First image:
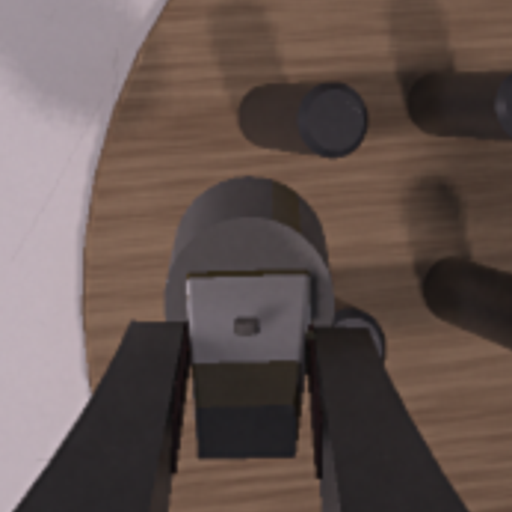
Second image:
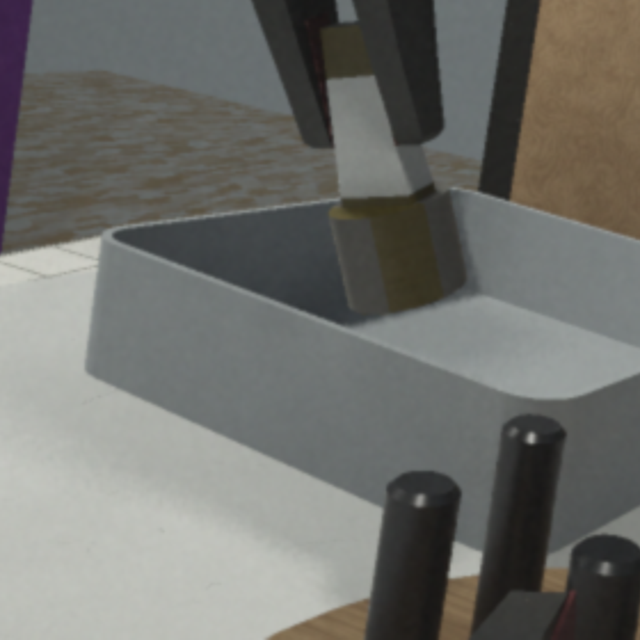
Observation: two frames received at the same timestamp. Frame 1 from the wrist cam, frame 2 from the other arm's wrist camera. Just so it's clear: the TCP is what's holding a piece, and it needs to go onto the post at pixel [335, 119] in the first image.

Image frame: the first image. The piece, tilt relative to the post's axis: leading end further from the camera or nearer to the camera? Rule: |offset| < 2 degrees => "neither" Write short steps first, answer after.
Leading end at x=250, y=253
50 mm back along its center line: x=246, y=427
If it were straight, that would be at x=367, y=308
The difference has a component of 88.9 px nearer to the camera
At about 9.34 px/mm, that's 88.9 / 9.34 = 9.5 mm
Its back end leans asin(9.5 / 50) = 11° that way, so its leading end points further from the camera
So: further
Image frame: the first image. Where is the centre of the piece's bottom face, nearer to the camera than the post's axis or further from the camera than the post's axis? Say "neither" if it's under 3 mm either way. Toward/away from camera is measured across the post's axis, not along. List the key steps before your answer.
The first image: leading end at x=250, y=253, post at x=335, y=119
The second image: leading end at x=409, y=291, post at x=535, y=424
Let g be the gap along the axis, d the offset away from the first image's camera, and s the offset downward in the first image
s ≈ 21.6 mm
In the first image it looks -11.4 mm out along the axis: 0.31 g + 0.94 d - 0.15 s = -11.4
In the second image it looks 20.7 mm out along the axis: 0.93 g - 0.25 d - 0.26 s = 20.7
Solving: g = 23.8 mm, d = -16.5 mm
So: nearer
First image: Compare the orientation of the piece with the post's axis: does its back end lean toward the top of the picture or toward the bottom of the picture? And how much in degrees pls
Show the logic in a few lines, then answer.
Leading end at x=250, y=253
50 mm back along its center line: x=246, y=427
If it were straight, that would be at x=367, y=308
The difference has a component of 143.6 px toward the bottom of the picture
At about 10.58 px/mm, that's 143.6 / 10.58 = 13.6 mm
Its back end leans asin(13.6 / 50) = 16° that way, so its leading end points toward the top of the picture
So: down, 16 degrees
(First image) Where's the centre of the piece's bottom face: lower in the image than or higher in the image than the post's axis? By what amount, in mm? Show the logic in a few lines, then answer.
Leading end at x=250, y=253, post at x=335, y=119
Gap along the axis ≈ 23.9 mm
Pushed straight on, it lands at x=213, y=235
Its miss has a component of 139.6 px toward the bottom of the picture
Scale that way ≈ 6.46 px/mm
Offset = 139.6 / 6.46 = 21.6 mm
So: lower, 21.6 mm
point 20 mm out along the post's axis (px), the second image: x=551, y=323
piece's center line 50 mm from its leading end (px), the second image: x=352, y=29
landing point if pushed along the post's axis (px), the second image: x=390, y=415
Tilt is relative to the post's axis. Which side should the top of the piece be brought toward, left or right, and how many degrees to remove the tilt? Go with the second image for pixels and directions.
Right, 19°
